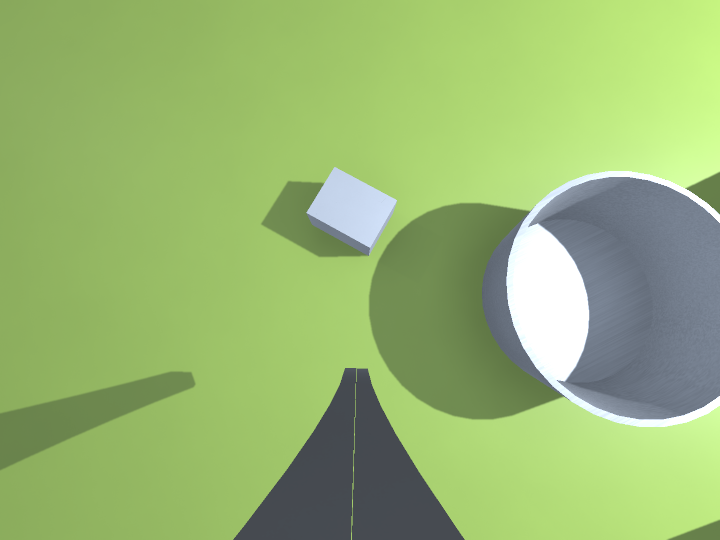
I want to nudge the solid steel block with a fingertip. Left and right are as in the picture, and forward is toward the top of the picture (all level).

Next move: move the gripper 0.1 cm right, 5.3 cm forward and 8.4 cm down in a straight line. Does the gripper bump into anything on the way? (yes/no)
yes
